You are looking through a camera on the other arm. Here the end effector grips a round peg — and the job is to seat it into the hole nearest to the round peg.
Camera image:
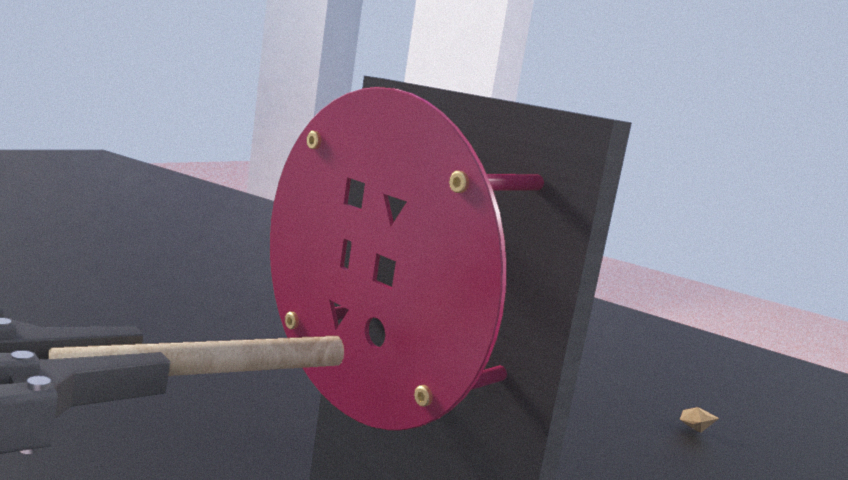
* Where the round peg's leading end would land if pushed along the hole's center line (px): [372, 343]
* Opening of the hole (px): [374, 332]
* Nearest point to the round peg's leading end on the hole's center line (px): [341, 339]
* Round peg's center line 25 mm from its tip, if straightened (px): [271, 365]
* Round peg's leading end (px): [339, 350]
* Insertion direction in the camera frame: [0.69, -0.05, 0.72]

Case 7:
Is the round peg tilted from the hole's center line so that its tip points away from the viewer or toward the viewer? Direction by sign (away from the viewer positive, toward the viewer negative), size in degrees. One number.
-17

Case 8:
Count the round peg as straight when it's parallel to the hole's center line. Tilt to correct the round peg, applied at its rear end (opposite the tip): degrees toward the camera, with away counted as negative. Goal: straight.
17°
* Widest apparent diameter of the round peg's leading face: 25 px
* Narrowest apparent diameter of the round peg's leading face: 9 px
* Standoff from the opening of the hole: 13.9 mm
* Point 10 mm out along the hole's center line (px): [351, 337]
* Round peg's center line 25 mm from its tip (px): [259, 354]

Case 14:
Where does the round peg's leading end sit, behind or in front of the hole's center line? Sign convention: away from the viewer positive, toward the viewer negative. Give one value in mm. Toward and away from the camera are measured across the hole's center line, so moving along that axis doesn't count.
2.0

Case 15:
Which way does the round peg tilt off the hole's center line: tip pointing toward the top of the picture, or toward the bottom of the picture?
Down
